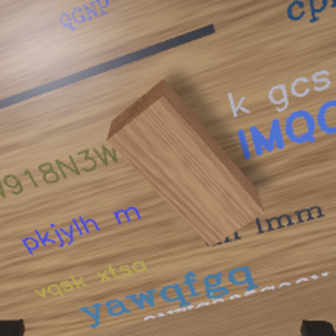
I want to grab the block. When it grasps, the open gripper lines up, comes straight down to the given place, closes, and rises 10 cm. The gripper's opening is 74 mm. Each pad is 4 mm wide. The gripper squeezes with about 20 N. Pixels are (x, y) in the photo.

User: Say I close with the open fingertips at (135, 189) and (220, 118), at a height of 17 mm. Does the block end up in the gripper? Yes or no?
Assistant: Yes
